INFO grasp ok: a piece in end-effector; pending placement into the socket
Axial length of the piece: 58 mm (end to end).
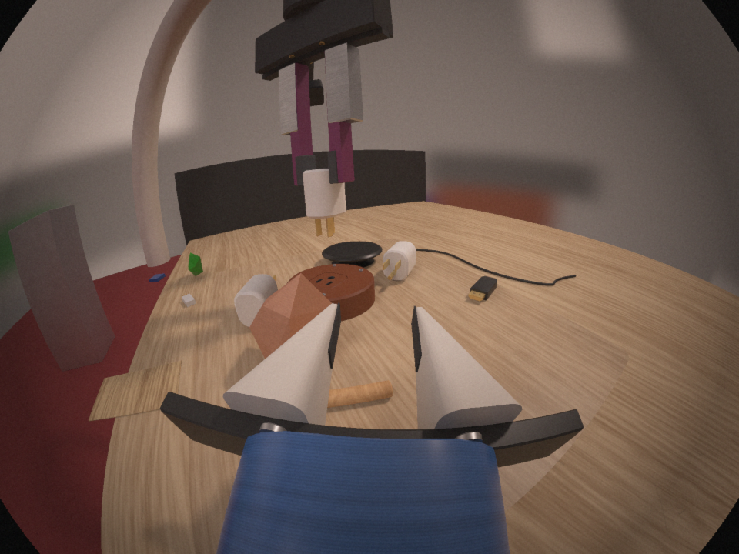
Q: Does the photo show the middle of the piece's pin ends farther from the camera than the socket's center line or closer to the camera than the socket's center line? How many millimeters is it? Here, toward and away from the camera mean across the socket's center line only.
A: Hard to tell from this view: somewhere between 4 mm closer and 6 mm farther. I'd look again from closer, or from another side.
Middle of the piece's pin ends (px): (328, 234)
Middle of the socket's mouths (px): (327, 280)
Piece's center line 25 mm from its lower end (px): (326, 206)
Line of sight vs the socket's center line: 67°
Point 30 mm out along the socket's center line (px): (323, 249)
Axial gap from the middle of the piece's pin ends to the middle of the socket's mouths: 42 mm
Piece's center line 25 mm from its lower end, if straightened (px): (325, 207)
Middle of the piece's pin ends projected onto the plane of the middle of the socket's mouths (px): (332, 278)
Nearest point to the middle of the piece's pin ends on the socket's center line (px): (322, 236)
